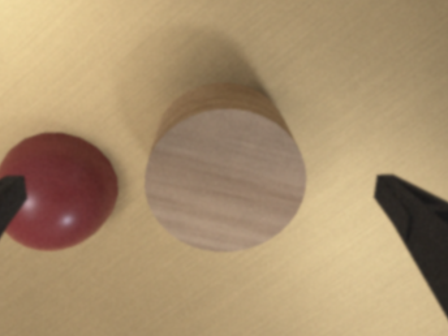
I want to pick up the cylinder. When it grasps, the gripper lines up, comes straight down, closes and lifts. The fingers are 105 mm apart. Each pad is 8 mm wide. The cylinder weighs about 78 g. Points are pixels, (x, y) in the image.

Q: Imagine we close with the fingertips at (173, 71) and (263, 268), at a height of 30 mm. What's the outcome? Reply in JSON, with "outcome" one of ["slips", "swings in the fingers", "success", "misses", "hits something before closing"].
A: {"outcome": "success"}
